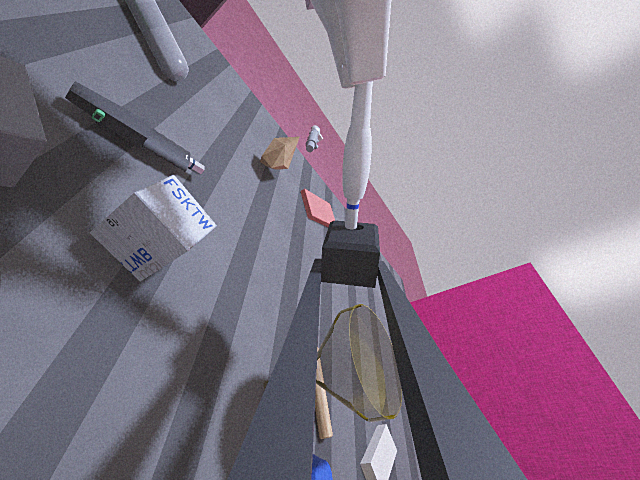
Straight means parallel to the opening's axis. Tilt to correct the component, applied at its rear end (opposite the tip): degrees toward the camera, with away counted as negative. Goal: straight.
-2°
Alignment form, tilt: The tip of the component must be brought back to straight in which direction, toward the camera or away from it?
The tip must be brought back 2° toward the camera.
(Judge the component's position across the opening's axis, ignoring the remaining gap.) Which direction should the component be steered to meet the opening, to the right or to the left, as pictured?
It should be steered to the right.
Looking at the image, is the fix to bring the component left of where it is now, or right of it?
The fix is to bring it right.
